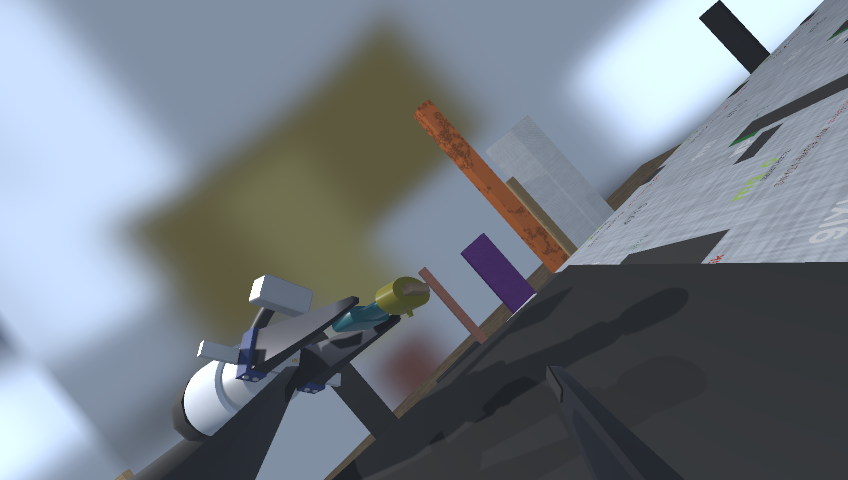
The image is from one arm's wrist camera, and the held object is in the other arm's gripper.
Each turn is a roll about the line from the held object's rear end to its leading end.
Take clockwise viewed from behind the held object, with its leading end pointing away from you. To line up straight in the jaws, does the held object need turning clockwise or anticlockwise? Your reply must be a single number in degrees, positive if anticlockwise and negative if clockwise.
20.5
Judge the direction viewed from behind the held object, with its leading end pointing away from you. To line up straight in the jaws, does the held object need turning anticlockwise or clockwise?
anticlockwise
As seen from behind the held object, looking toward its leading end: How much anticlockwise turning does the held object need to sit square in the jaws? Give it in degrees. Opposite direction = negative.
20.5
